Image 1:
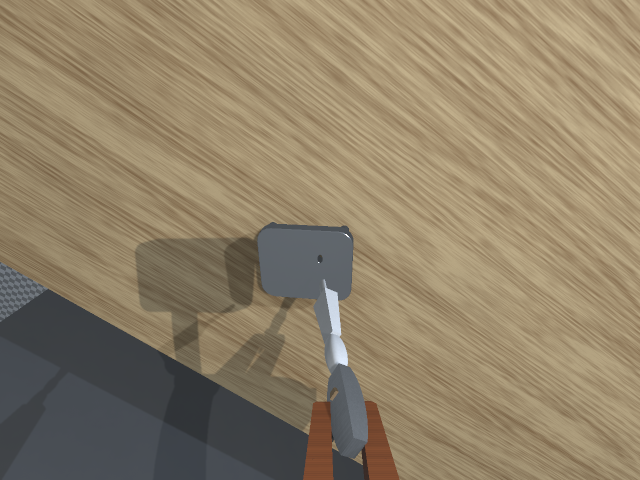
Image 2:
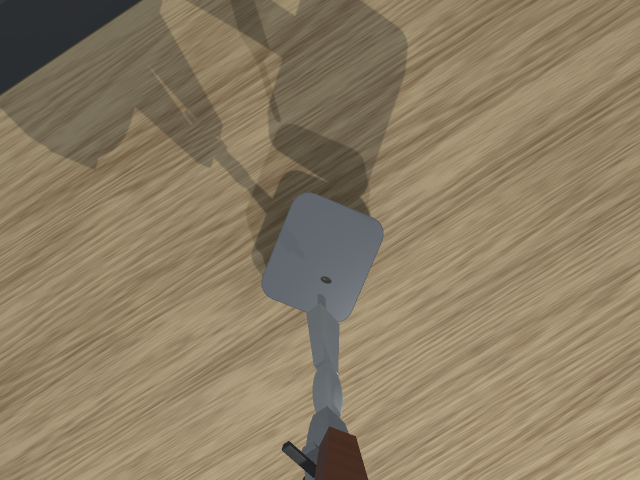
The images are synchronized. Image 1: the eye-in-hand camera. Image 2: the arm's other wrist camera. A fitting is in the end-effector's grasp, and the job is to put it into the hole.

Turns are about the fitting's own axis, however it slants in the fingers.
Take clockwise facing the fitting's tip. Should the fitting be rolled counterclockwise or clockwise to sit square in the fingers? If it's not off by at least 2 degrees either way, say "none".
clockwise

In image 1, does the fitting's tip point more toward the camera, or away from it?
away

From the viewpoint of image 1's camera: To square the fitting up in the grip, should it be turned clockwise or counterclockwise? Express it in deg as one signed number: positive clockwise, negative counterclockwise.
-28
